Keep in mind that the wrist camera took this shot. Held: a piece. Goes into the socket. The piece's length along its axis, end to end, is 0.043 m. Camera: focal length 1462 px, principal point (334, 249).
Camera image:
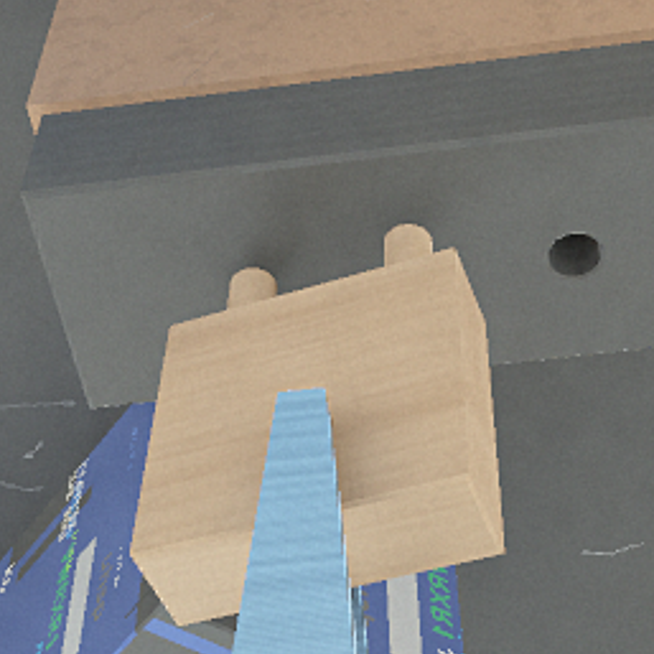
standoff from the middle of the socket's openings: 1.9 mm
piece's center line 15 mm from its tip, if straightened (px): (331, 349)
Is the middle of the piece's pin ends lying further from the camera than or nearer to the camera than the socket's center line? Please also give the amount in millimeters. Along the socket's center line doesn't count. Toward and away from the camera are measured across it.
nearer, 4.1 mm
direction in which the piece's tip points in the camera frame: [0.03, -0.61, 0.79]
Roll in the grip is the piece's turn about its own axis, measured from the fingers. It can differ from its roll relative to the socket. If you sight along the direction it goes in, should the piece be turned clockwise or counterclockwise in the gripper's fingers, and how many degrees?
Clockwise, 12.9 degrees
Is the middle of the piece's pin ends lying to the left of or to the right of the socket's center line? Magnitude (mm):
left, 18.4 mm
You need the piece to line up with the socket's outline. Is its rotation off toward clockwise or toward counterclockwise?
It's off toward counterclockwise.
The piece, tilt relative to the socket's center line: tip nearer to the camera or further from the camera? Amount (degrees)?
nearer, 0.3°
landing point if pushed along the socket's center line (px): (329, 251)
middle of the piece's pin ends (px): (330, 262)
